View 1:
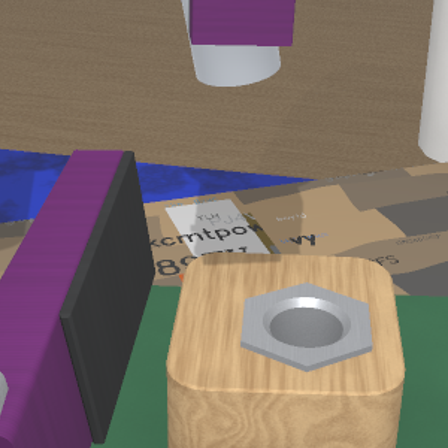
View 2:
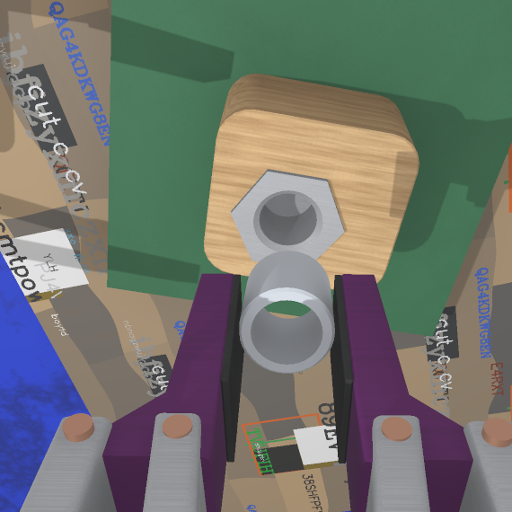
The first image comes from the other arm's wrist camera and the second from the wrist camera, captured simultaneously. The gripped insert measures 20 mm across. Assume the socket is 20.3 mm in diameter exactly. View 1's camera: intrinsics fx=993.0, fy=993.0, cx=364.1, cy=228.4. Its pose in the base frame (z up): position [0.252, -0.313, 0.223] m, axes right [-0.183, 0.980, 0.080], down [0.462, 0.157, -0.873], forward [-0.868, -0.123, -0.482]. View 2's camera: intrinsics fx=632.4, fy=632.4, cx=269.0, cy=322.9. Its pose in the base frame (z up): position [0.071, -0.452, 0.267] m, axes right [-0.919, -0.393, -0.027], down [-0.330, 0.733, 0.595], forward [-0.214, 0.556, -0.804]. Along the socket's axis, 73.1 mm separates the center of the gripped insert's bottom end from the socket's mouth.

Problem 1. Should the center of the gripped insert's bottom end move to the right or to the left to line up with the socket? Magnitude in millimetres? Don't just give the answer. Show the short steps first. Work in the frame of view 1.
Leading end at x=238, y=69, socket at x=306, y=321
Gap along the axis ≈ 73.1 mm
Pushed straight in, it lands at x=233, y=326
Its miss has a component of 73.2 px to the left
Scale that way ≈ 3.68 px/mm
Offset = 73.2 / 3.68 = 19.9 mm
Final answer: 19.9 mm right

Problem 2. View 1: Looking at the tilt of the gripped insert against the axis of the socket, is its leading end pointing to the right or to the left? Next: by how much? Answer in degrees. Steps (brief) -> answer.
Leading end at x=238, y=69
10 mm back along its center line: x=231, y=28
If it were straight, that would be at x=239, y=27
The difference has a component of 7.5 px to the left
At about 4.39 px/mm, that's 7.5 / 4.39 = 1.7 mm
Its tail end leans asin(1.7 / 10) = 10° that way, so its leading end points to the right
Final answer: 10° right

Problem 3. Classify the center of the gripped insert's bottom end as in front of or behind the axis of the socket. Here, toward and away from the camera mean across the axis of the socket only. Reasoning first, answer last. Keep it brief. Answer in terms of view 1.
View 1: leading end at x=238, y=69, socket at x=306, y=321
View 2: leading end at x=288, y=290, socket at x=288, y=222
Let g be the gap along the axis, d the offset away from view 1's camera, and s the offset to the right in view 1
s ≈ -19.9 mm
In view 1 it looks 58.0 mm out along the axis: 0.83 g + 0.56 d + 0.02 s = 58.0
In view 2 it looks 0.2 mm across the axis (right is positive): 0.99 d - 0.17 s = 0.2
Solving: g = 72.5 mm, d = -3.2 mm
Final answer: in front
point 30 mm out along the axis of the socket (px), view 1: x=312, y=226
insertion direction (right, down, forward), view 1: [-0.08, 0.87, 0.48]
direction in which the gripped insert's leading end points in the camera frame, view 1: [0.09, 0.84, 0.53]
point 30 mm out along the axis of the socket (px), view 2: x=287, y=267
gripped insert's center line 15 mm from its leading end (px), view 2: x=287, y=317
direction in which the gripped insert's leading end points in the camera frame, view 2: [0.04, -0.44, 0.90]
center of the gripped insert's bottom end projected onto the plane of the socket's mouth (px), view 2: x=288, y=168
